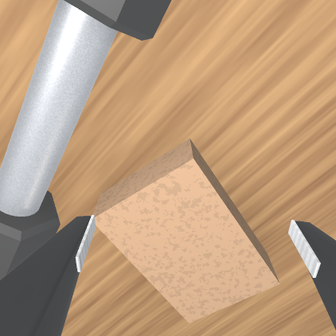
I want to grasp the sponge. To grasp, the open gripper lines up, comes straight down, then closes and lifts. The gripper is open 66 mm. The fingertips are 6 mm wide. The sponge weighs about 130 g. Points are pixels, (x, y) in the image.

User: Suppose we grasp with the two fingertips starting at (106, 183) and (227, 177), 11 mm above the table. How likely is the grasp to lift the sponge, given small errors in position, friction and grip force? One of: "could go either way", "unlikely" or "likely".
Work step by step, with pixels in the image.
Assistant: Way in: clear.
The fingers overlap it by 16 mm from their tips.
They meet a corner or a slope.
That's too steep for friction to hold.
Answer: unlikely
